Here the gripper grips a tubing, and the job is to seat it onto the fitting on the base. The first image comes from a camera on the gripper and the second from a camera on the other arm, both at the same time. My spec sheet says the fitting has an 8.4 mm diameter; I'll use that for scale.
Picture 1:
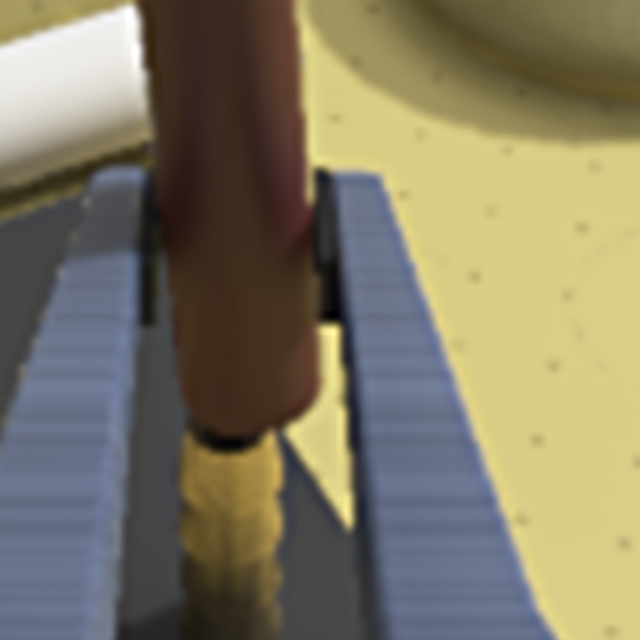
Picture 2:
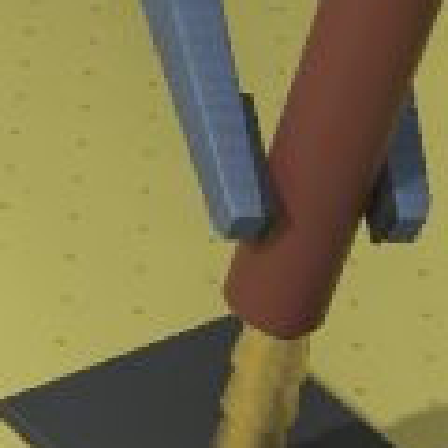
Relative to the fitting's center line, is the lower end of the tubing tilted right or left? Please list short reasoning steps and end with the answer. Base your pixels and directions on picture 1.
Lower end at (251, 383)
30 mm back along its center line: (223, 82)
If it were straight, that would be at (253, 92)
The difference has a component of 29.4 px left
At about 14.04 px/mm, that's 29.4 / 14.04 = 2.1 mm
Its back end leans asin(2.1 / 30) = 4° that way, so its lower end points right
=> right

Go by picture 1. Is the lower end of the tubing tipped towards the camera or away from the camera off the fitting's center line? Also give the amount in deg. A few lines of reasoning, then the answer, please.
Lower end at (251, 383)
30 mm back along its center line: (223, 82)
If it were straight, that would be at (253, 92)
The difference has a component of 11.0 px away from the camera
At about 9.51 px/mm, that's 11.0 / 9.51 = 1.2 mm
Its back end leans asin(1.2 / 30) = 2° that way, so its lower end points towards the camera
=> towards, 2°

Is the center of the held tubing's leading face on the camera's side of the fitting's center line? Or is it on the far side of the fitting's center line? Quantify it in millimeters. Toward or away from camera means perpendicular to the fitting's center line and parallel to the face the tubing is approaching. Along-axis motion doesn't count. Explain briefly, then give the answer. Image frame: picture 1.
Picture 1: lower end at (251, 383), fitting at (229, 422)
Picture 2: lower end at (273, 304), fitting at (280, 320)
Let g be the gap along the axis, d the offset away from picture 1's camera, and s the offset to the right in picture 1
s ≈ 1.8 mm
In picture 1 it looks 2.9 mm out along the axis: 0.65 g + 0.76 d - 0.01 s = 2.9
In picture 2 it looks 1.5 mm out along the axis: 0.82 g - 0.53 d - 0.23 s = 1.5
Solving: g = 3.1 mm, d = 1.2 mm
=> far side, 1.2 mm
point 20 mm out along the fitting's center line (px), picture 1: (228, 237)
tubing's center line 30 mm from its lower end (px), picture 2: (354, 74)
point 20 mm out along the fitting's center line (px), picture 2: (318, 168)
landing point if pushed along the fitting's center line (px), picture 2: (267, 327)
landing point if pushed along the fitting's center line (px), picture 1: (251, 410)

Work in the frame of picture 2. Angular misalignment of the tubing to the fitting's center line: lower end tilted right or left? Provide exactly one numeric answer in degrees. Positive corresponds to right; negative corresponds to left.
-5
